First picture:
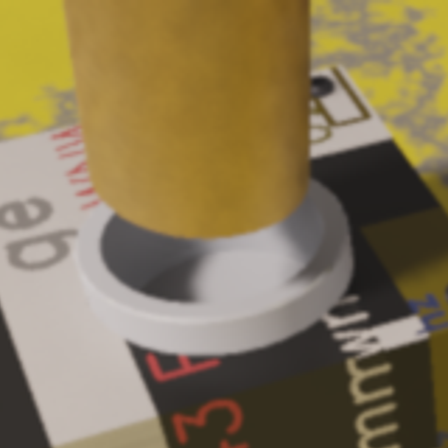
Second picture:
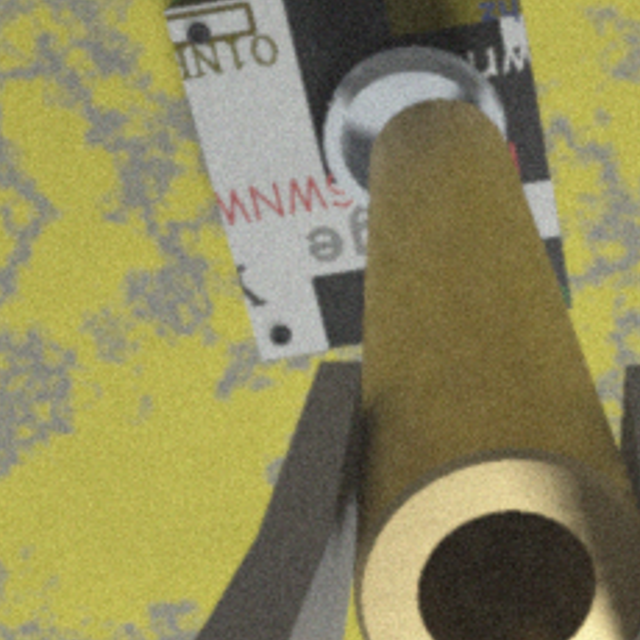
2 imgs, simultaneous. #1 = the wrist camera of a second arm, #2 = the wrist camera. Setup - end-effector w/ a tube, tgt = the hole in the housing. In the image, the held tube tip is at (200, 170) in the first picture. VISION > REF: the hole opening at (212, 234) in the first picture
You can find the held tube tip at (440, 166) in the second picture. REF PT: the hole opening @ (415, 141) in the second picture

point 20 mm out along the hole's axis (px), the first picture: (179, 91)
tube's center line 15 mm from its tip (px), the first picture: (192, 55)
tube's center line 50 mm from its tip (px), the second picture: (455, 263)
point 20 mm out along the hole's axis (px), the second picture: (410, 185)
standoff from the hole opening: 12.6 mm
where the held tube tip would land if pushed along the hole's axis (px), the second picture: (441, 139)
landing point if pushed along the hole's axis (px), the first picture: (220, 256)

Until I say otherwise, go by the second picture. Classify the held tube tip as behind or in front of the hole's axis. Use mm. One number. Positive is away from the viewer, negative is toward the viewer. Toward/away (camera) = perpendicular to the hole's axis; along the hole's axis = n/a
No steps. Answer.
-0.9

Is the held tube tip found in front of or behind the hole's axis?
in front

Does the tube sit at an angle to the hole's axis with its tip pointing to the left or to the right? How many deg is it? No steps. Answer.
left, 3 degrees

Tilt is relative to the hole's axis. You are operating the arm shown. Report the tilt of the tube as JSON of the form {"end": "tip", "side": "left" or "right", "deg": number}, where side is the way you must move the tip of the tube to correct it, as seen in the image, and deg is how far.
{"end": "tip", "side": "right", "deg": 3}

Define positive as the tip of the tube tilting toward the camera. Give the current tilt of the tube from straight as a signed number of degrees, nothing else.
-8

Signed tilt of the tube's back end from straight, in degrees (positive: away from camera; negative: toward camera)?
-8°
